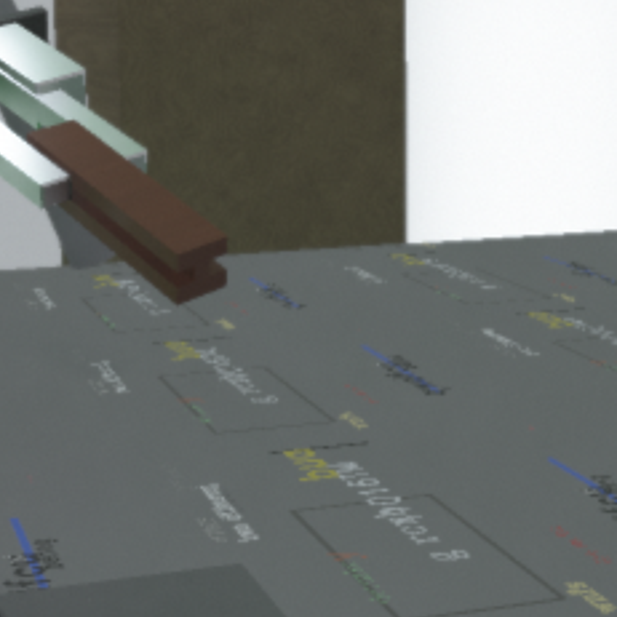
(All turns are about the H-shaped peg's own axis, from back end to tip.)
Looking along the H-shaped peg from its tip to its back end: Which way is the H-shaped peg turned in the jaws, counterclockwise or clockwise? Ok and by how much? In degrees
0 deg
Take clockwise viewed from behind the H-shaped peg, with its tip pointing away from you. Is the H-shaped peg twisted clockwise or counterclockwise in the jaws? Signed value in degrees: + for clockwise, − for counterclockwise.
0
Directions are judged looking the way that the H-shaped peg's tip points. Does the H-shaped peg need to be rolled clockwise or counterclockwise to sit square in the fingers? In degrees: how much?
0 deg
